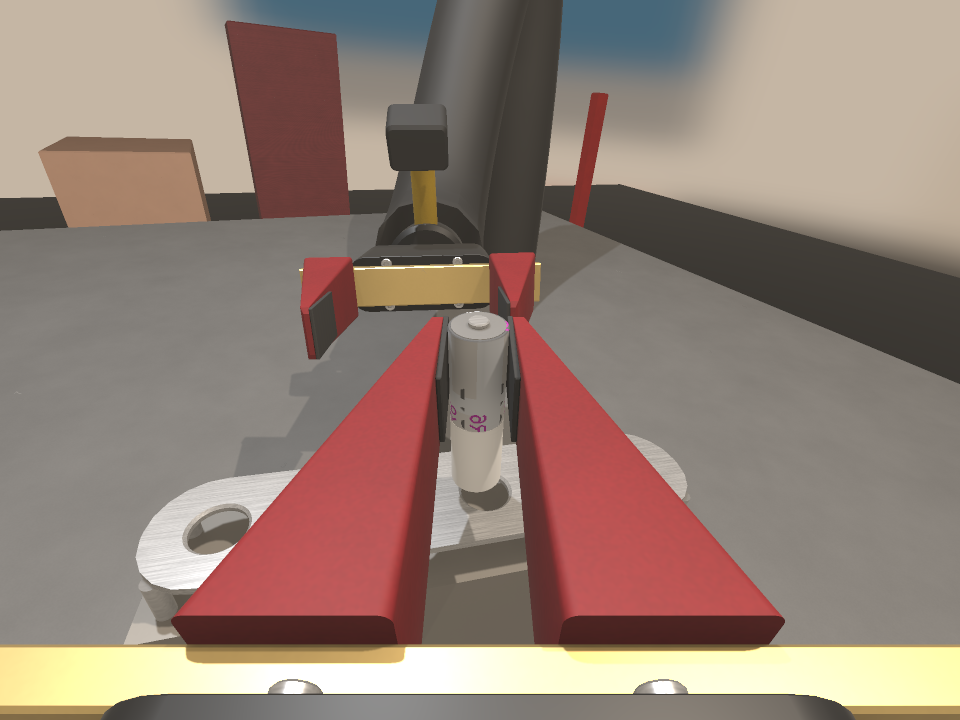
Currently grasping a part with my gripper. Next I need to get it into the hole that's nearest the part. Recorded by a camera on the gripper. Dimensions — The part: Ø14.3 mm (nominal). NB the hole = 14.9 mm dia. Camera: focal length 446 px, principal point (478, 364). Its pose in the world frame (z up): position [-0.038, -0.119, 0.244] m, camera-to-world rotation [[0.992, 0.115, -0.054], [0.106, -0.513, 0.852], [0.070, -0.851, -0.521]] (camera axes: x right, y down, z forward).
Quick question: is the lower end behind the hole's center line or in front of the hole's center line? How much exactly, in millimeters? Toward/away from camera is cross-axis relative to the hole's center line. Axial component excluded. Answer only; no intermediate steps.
in front, 2.4 mm
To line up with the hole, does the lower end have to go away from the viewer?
yes
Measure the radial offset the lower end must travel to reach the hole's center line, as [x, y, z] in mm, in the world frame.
[3.2, 2.5, 0.0]
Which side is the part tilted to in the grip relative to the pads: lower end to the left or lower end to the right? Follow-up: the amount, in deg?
left, 1°
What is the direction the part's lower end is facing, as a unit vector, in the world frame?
[0.05, 0.06, -1.00]
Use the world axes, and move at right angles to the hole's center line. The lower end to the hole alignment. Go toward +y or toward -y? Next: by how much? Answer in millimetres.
+y, 2.5 mm
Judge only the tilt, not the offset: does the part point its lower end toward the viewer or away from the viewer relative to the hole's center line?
away
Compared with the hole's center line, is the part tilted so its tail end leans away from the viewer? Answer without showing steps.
no
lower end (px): (476, 473)
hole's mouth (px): (485, 489)
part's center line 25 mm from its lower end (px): (477, 408)
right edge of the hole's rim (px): (509, 492)
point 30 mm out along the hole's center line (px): (493, 412)
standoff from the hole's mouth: 8.7 mm
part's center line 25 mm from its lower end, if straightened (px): (482, 405)
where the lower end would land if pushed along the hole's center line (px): (474, 494)
